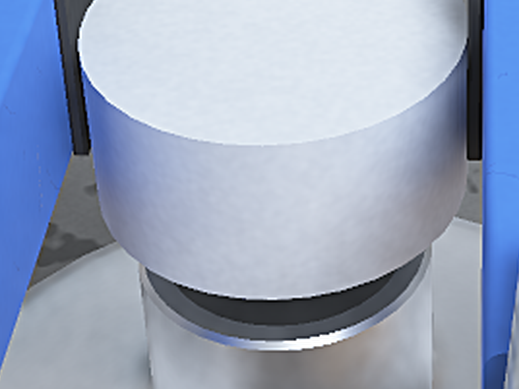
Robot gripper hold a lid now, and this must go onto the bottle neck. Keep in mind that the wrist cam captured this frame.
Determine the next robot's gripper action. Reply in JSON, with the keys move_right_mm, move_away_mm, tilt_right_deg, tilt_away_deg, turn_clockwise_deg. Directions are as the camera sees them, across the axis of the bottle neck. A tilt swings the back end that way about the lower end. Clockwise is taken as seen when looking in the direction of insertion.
{"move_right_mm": -0.2, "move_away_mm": 0.2, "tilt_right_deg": 0, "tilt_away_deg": 0, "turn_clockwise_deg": 0}
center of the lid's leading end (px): [284, 175]
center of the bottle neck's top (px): [285, 241]
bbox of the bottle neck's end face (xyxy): [144, 154, 425, 341]
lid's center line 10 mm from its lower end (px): [277, 70]
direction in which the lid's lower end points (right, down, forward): [0.00, 0.84, 0.54]
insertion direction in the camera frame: [0.00, 0.84, 0.54]
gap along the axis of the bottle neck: 0.0068 m
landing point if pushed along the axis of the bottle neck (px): [288, 242]
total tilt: 0.0 deg
